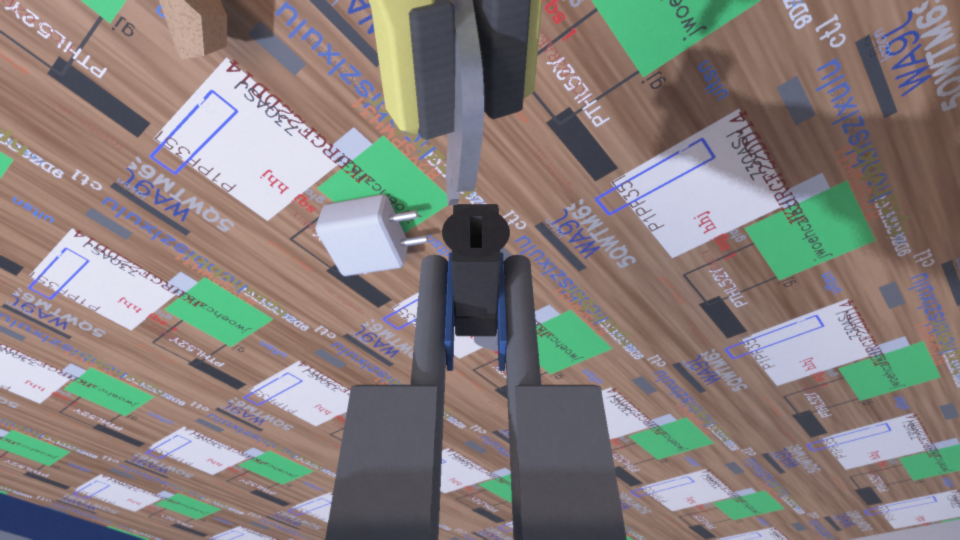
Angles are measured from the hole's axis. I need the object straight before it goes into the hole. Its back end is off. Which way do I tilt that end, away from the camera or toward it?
Away from the camera.
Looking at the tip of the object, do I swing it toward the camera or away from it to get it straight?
Toward
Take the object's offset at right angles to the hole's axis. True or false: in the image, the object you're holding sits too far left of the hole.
True
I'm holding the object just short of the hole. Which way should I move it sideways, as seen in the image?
Right.
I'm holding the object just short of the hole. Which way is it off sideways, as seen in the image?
Left.
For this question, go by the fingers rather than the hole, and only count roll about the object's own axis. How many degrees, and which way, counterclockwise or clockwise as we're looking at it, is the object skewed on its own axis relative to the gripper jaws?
19 degrees clockwise
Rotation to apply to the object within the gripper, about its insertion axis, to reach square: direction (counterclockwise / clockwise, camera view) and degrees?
counterclockwise, 19°
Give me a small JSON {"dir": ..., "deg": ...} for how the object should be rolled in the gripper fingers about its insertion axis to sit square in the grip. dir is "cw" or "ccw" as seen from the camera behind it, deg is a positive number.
{"dir": "ccw", "deg": 19}
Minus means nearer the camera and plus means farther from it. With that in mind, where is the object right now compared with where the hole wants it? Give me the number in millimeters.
+2.3 mm
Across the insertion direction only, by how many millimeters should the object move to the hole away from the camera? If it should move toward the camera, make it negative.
-2.3 mm
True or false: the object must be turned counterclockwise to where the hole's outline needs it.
False
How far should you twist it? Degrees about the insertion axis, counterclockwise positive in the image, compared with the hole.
-7
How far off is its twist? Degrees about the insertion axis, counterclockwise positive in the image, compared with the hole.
+7
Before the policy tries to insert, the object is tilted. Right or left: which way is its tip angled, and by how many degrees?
Left, 4 degrees
